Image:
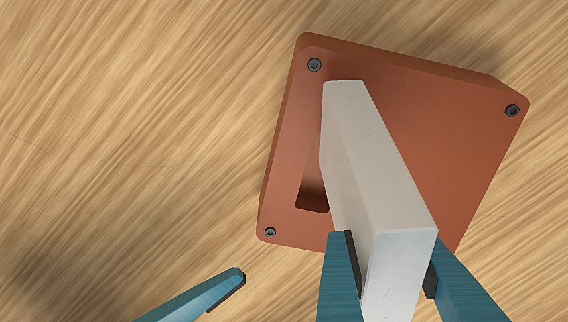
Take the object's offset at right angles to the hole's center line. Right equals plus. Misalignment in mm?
9.3 mm
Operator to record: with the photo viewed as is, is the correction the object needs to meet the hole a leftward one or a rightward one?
Leftward
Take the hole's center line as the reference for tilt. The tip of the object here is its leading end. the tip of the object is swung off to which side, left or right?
left
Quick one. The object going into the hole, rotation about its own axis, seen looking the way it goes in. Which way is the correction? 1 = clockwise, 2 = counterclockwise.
1
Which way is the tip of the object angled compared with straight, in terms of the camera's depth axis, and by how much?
Toward the camera, 11°
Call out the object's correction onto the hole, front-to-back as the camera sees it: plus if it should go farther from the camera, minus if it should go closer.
+19.3 mm
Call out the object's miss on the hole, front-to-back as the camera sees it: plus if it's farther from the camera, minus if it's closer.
-19.3 mm
